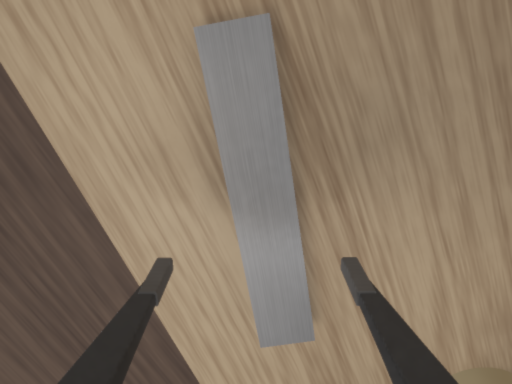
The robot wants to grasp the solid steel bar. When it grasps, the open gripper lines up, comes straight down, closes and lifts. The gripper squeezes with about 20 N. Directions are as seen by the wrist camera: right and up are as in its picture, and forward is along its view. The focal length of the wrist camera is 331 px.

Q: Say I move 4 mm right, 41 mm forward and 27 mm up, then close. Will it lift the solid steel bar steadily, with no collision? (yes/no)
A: yes

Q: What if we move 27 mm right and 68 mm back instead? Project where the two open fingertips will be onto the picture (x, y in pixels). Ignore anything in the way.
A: (206, 313) and (489, 312)

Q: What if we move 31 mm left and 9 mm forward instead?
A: (118, 260) and (276, 259)

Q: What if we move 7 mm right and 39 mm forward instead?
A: (200, 250) and (335, 249)

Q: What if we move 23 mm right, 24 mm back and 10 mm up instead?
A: (213, 251) and (408, 251)
